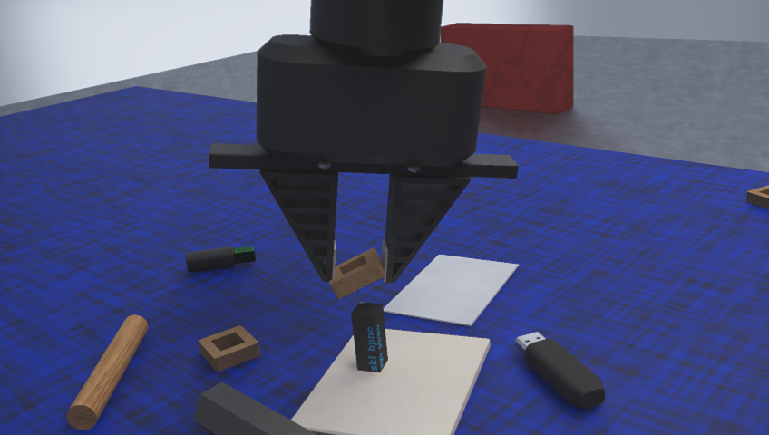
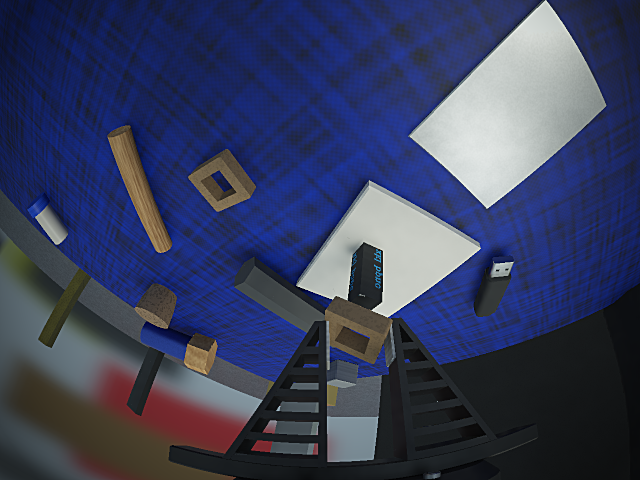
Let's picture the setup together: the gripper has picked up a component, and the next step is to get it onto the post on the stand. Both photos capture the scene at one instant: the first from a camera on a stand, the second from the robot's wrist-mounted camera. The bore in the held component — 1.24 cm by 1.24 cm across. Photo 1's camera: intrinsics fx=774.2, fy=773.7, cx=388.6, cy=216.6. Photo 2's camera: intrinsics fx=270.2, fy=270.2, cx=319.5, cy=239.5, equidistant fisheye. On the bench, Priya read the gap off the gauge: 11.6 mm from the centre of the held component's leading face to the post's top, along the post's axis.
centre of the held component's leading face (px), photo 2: [359, 324]
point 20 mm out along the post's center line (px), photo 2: [360, 349]
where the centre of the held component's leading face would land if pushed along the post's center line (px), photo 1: [363, 304]

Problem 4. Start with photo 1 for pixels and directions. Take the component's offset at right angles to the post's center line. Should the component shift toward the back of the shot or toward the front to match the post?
Toward the front
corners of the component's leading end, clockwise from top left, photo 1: [336, 283], [381, 261], [385, 276], [337, 300]

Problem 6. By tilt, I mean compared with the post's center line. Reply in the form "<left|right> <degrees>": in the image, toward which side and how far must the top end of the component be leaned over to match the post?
right 21
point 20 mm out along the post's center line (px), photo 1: [362, 265]

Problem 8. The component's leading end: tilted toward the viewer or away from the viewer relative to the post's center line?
toward

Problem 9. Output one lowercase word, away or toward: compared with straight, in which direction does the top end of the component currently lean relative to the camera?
away
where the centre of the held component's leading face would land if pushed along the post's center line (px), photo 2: [362, 298]
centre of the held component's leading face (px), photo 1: [360, 280]
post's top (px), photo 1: [367, 308]

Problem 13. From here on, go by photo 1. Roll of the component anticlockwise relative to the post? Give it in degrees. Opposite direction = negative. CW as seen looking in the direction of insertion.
+26

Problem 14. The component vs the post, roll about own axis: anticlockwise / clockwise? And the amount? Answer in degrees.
26° anticlockwise
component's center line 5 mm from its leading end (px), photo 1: [355, 270]
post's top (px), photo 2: [364, 303]
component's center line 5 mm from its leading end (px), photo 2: [354, 334]
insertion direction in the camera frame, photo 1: [0.08, 0.93, 0.35]
